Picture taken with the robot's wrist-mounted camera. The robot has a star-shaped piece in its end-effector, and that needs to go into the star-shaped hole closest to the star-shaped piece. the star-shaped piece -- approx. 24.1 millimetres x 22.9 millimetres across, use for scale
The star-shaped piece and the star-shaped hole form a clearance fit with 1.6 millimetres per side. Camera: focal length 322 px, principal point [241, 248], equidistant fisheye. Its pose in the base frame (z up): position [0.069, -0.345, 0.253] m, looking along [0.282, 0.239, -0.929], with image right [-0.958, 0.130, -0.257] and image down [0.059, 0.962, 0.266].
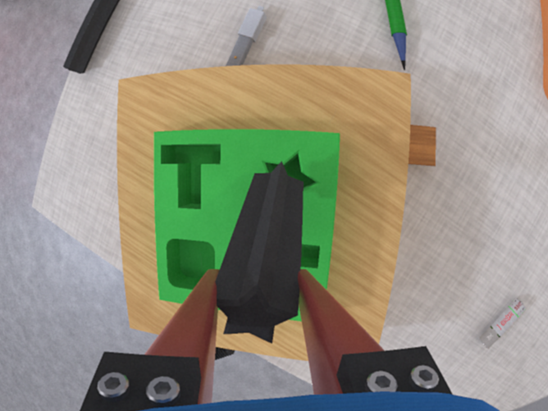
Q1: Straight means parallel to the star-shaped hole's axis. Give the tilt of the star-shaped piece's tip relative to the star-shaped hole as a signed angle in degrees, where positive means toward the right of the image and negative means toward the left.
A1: -4°

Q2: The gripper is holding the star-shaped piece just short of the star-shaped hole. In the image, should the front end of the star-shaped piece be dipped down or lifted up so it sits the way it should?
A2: down

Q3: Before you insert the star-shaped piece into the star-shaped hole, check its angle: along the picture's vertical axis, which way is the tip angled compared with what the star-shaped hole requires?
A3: Up

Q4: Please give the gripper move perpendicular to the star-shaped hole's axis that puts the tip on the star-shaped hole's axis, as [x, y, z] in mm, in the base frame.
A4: [-3.2, -0.2, 0.0]

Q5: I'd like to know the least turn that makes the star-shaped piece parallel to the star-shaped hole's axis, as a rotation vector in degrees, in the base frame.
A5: [20, 1, 0]

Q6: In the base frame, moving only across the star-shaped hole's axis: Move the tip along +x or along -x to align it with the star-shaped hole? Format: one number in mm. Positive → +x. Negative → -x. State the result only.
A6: -3.2

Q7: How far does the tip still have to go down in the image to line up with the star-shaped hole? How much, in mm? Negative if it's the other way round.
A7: -0.6

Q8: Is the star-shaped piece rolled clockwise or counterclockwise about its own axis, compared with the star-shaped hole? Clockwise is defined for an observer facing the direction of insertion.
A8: counterclockwise

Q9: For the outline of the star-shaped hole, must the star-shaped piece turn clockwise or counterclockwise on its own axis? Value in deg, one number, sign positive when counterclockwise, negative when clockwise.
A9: -10
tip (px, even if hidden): [277, 183]
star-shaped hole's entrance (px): [287, 180]
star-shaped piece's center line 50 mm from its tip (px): [267, 240]
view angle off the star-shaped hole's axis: 8 deg

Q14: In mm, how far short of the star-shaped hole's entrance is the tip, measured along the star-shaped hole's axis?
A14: Hard to tell from nearly end-on: probably 5 to 23 mm. A side view would help.
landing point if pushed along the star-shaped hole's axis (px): [281, 181]
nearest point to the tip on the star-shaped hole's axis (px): [284, 182]
